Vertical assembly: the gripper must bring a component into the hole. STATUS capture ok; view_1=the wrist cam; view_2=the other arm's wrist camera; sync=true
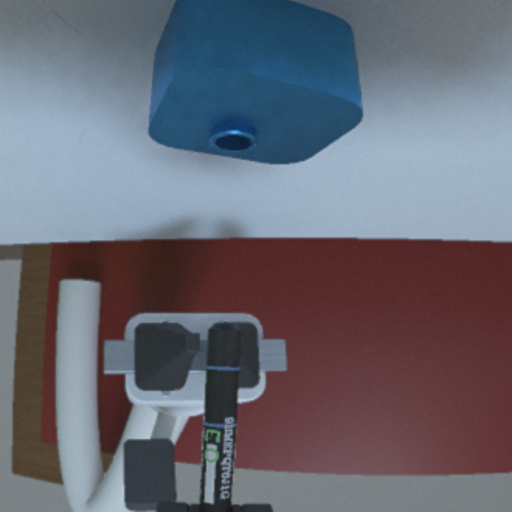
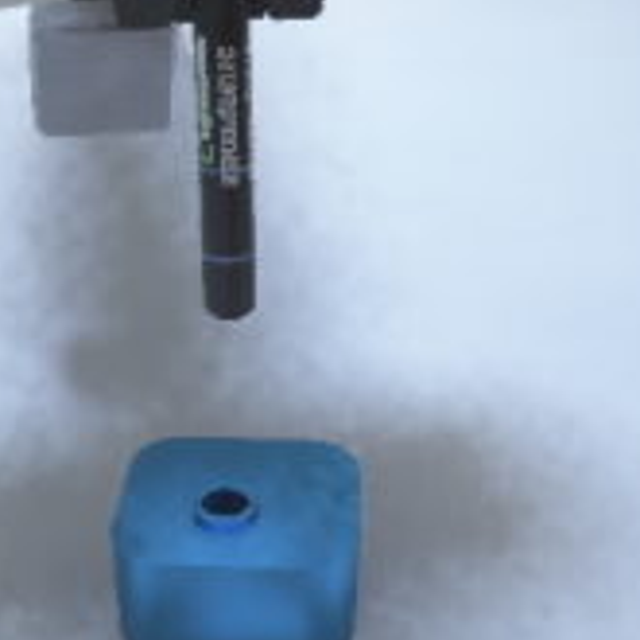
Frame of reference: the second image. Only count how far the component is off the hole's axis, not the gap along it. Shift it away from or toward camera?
Away
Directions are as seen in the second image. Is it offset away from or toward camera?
Toward
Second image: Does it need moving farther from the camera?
Yes.
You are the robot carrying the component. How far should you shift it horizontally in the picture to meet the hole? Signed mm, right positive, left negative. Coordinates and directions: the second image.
-1.6 mm
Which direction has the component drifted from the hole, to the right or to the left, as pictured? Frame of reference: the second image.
It has drifted to the right.
